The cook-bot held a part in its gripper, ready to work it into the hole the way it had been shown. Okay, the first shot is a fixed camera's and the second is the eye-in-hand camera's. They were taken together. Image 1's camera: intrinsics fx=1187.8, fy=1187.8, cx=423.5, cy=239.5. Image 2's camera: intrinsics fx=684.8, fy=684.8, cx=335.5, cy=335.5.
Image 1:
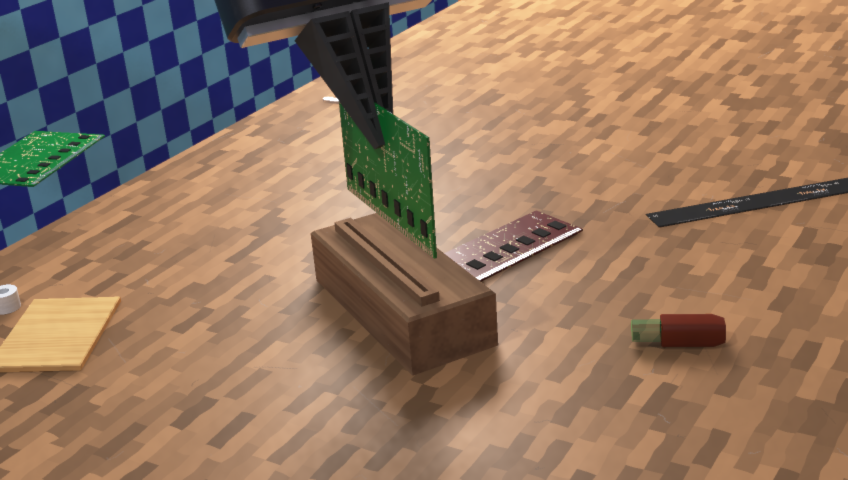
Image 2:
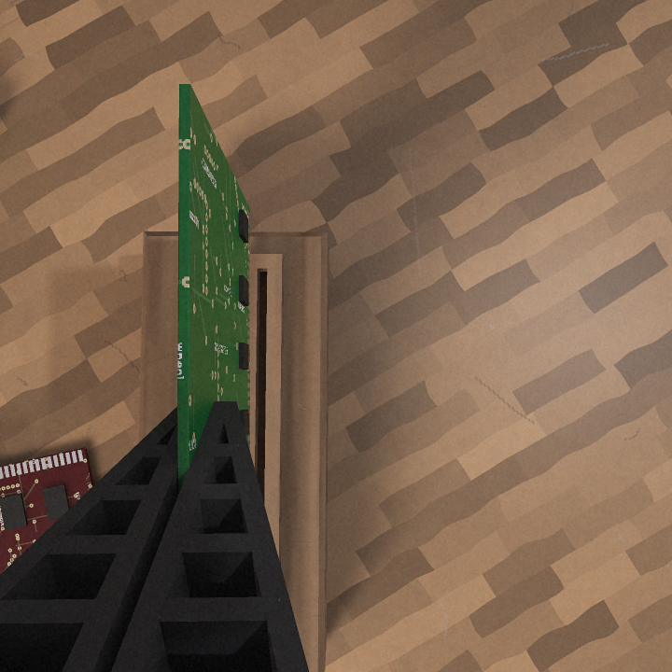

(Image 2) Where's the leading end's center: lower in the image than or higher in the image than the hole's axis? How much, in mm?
higher, 11.4 mm
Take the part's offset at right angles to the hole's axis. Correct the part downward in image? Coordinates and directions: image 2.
Yes
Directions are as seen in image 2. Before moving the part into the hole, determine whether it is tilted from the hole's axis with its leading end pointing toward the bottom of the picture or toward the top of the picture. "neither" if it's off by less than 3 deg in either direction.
neither
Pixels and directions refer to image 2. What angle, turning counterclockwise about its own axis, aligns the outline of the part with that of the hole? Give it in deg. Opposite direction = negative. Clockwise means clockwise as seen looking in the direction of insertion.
-1
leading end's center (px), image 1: (389, 221)
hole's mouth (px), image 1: (383, 254)
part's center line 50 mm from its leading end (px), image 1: (382, 135)
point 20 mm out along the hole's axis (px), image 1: (380, 221)
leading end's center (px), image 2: (246, 417)
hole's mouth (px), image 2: (259, 454)
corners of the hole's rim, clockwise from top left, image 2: (257, 274), (267, 274), (262, 640), (252, 640)
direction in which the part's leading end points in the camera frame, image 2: [0.00, 0.08, 1.00]
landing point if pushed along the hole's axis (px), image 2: (259, 411)
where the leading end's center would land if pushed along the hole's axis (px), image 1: (393, 262)
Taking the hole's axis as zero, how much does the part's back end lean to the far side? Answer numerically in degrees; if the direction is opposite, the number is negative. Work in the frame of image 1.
-1
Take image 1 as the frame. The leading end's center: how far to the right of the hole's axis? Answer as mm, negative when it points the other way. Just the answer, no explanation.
5.0
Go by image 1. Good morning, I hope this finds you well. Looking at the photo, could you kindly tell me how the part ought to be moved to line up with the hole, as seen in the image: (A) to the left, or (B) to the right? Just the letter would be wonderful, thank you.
A
